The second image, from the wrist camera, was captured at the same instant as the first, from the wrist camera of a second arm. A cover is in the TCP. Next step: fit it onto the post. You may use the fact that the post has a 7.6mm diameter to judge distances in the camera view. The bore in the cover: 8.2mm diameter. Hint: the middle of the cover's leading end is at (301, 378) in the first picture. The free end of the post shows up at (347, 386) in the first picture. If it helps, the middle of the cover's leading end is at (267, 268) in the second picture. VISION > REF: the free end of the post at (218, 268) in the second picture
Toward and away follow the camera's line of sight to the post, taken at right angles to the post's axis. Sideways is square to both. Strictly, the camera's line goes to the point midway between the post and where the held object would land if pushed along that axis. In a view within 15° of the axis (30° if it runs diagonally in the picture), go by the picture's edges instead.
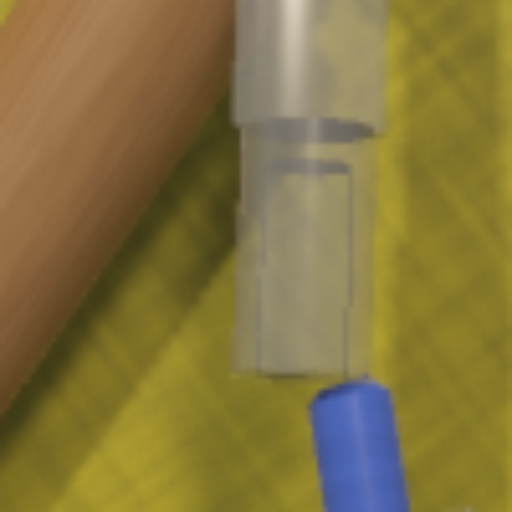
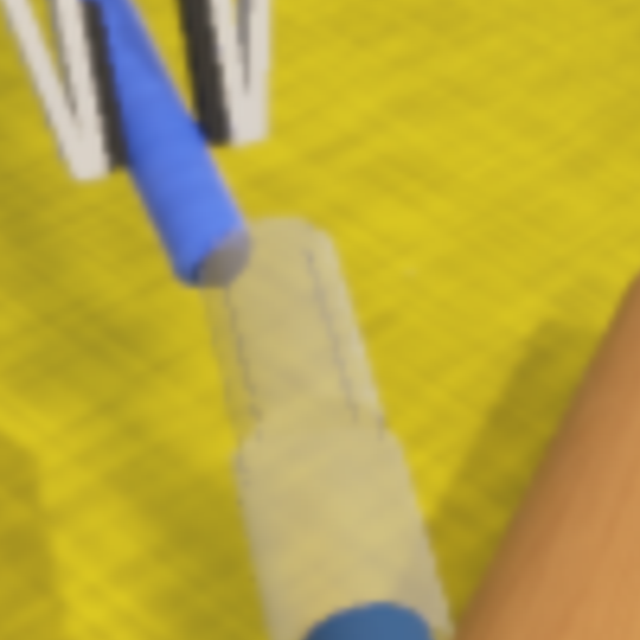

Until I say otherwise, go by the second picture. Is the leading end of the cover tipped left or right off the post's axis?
Right
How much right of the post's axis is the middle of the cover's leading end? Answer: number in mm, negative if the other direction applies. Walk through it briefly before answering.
Leading end at (267, 268), post at (218, 268)
Gap along the axis ≈ 1.3 mm
Pushed straight on, it lands at (261, 258)
Its miss has a component of 43.4 px right
Scale that way ≈ 11.25 px/mm
Offset = 43.4 / 11.25 = 3.9 mm
Final answer: +3.9
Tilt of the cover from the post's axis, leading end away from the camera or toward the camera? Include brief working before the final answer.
Leading end at (267, 268)
30 mm back along its center line: (331, 515)
If it were straight, that would be at (393, 528)
The difference has a component of 31.4 px toward the camera
At about 6.62 px/mm, that's 31.4 / 6.62 = 4.7 mm
Its back end leans asin(4.7 / 30) = 9° that way, so its leading end points away from the camera
Final answer: Away
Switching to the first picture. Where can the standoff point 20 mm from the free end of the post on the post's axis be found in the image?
(311, 174)
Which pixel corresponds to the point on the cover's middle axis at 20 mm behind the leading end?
(308, 159)
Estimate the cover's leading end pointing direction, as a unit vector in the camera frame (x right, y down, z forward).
[-0.07, 0.97, -0.23]
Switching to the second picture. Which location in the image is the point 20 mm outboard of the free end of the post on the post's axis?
(298, 436)
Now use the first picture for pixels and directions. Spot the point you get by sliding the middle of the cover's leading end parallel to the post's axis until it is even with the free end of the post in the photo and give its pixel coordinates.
(303, 393)
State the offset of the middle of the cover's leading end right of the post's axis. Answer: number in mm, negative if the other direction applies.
-4.0
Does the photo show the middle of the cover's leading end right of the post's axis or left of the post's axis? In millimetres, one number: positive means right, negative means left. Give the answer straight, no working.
-4.0
